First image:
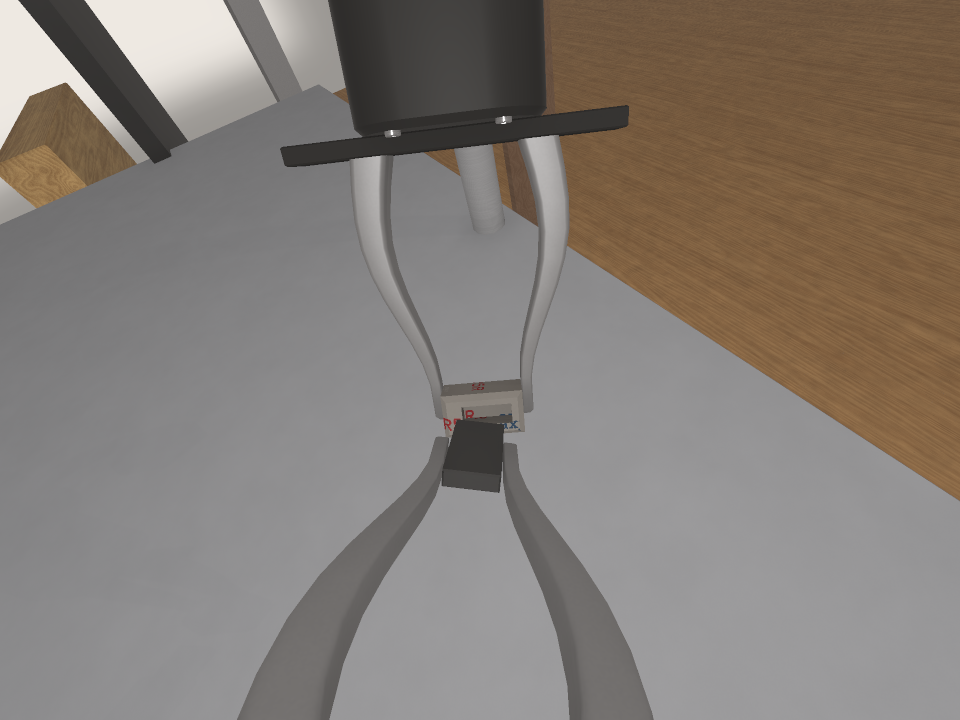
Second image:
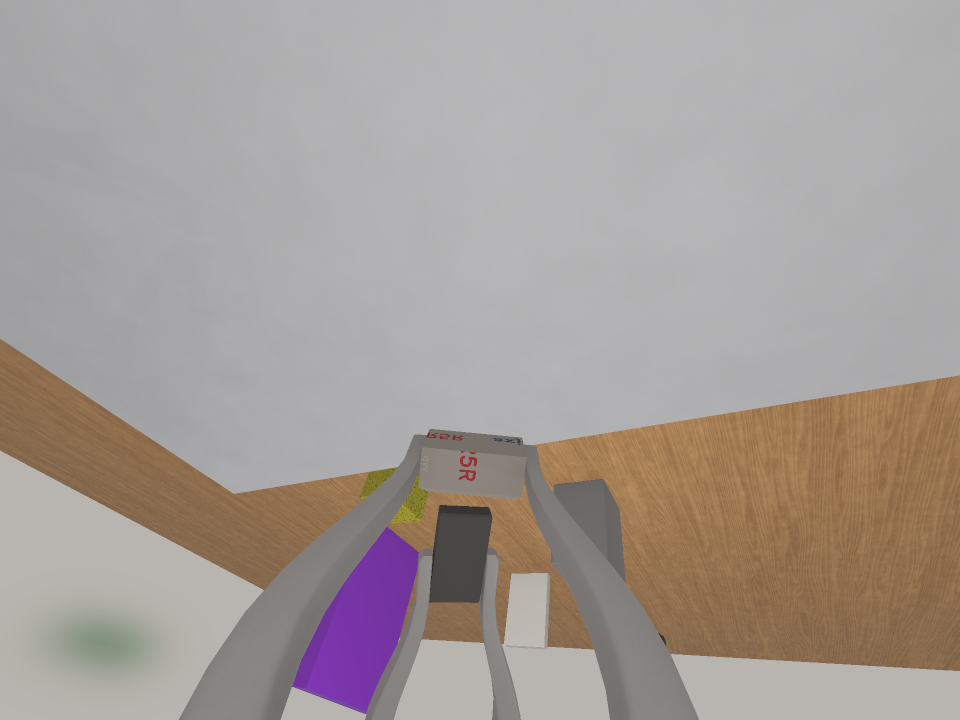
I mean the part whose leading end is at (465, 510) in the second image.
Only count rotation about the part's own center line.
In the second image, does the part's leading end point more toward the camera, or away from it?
Toward
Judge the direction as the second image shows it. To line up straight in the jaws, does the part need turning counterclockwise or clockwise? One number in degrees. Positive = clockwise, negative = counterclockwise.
0
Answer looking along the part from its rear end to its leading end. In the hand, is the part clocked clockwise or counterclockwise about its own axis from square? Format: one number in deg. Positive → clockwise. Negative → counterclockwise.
0
